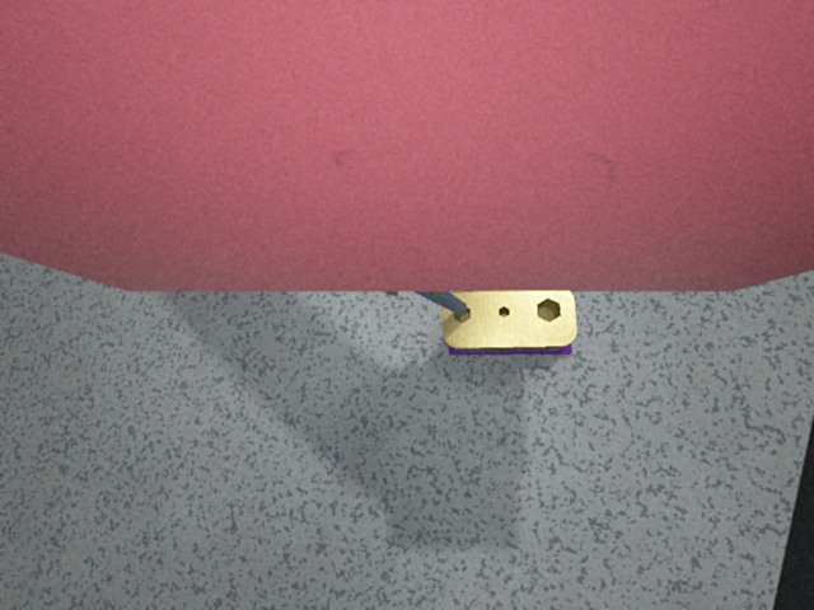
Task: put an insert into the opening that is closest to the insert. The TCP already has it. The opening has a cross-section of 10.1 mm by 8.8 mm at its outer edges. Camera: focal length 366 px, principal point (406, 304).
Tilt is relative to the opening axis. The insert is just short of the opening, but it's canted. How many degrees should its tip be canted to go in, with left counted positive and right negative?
+8°
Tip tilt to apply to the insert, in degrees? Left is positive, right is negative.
+8°
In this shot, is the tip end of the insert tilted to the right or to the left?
It's tilted to the right.
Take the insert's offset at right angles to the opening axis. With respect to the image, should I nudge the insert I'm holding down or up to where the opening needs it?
down
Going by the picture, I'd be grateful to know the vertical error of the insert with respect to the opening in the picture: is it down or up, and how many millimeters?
Up, 2 mm
